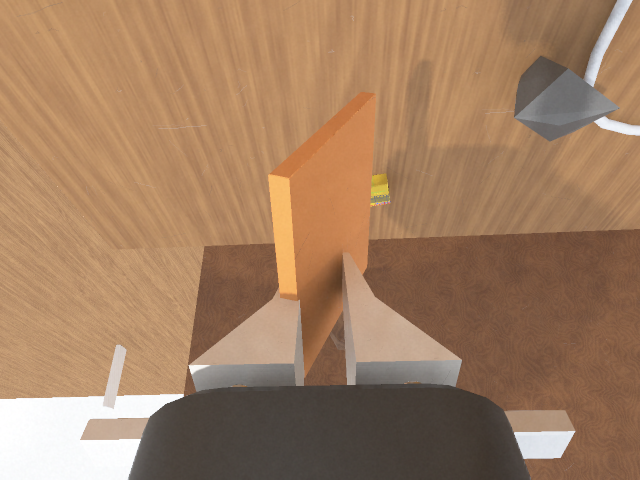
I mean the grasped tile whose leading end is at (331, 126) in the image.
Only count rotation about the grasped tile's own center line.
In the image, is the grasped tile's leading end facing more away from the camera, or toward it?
Toward

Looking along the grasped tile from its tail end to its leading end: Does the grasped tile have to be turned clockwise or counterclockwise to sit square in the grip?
Clockwise

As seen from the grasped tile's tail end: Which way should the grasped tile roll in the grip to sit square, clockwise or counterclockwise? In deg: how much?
24° clockwise
